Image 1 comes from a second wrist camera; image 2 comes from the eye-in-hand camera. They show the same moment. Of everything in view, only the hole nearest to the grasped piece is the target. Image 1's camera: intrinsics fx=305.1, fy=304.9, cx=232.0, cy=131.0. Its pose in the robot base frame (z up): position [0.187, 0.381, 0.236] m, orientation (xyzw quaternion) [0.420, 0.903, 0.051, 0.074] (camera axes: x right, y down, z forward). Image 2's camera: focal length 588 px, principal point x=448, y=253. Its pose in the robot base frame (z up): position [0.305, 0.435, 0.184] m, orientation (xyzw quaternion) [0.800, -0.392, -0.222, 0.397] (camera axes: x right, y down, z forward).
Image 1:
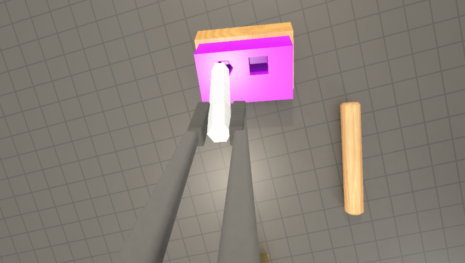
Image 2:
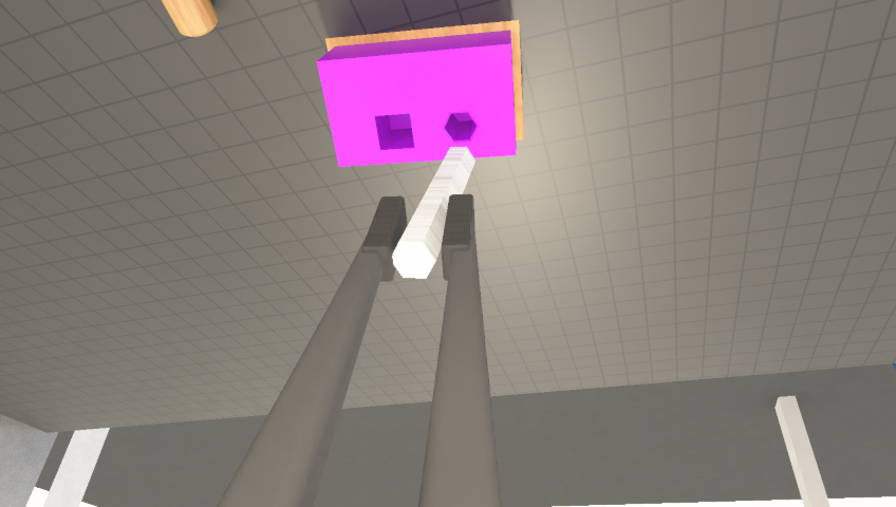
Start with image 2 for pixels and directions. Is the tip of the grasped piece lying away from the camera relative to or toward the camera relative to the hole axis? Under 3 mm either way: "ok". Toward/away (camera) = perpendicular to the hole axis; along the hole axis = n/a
Away

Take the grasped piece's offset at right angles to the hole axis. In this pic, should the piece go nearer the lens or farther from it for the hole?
Nearer

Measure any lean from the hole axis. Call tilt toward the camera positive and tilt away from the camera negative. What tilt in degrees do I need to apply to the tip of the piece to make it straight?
+2°

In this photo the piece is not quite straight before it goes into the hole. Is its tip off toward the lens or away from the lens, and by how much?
Away from the lens, 2°
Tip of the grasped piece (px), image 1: x=220, y=70
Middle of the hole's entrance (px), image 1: x=224, y=68
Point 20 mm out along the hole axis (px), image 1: x=221, y=80
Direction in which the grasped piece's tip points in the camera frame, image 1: [-0.03, -0.57, 0.82]
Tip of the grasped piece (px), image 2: x=459, y=160
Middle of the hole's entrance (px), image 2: x=460, y=127
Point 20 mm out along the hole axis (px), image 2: x=455, y=148
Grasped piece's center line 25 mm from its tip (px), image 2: x=445, y=189
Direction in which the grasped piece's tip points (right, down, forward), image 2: [0.17, -0.47, 0.87]
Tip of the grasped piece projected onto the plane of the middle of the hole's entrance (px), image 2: x=463, y=142
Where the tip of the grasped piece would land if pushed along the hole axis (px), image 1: x=222, y=60

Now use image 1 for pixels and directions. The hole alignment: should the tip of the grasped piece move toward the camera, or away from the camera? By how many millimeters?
5 mm away

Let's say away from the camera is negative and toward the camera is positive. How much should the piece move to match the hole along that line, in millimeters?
-5 mm
